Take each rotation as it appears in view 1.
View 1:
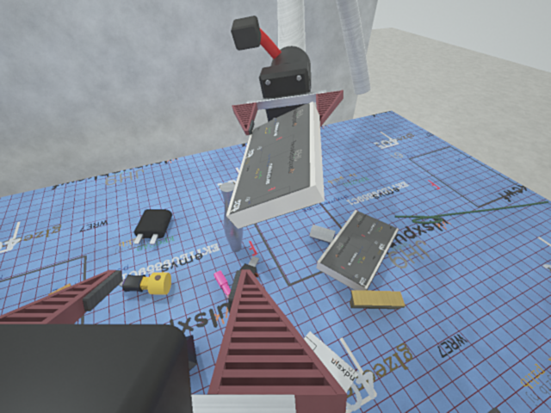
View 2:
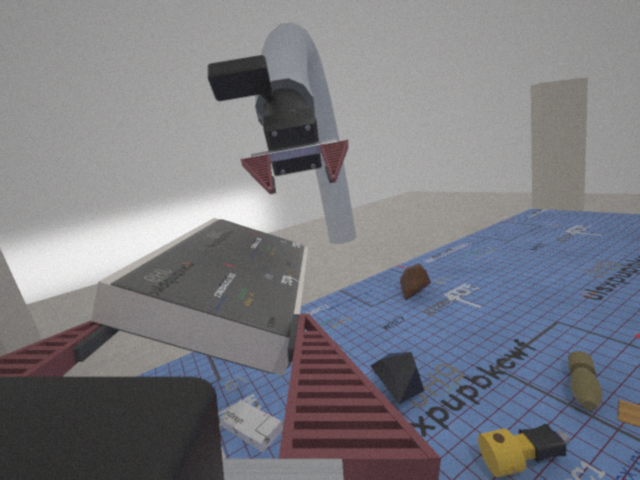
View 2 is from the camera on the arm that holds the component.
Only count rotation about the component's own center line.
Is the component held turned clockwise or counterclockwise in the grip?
counterclockwise
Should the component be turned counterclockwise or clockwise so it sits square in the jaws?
clockwise
